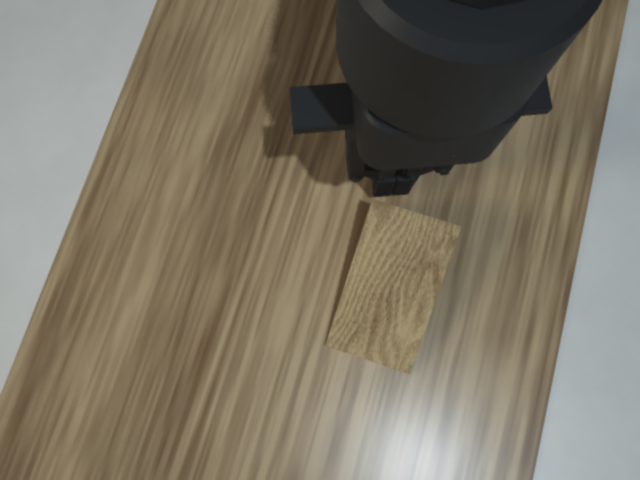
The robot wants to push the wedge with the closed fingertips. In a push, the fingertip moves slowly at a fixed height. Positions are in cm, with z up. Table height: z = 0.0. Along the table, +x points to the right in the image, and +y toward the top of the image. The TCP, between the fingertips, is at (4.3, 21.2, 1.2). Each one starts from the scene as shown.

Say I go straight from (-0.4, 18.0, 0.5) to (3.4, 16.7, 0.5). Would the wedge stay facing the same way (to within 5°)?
Yes.

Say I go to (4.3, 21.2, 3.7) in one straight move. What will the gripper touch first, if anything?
Nothing
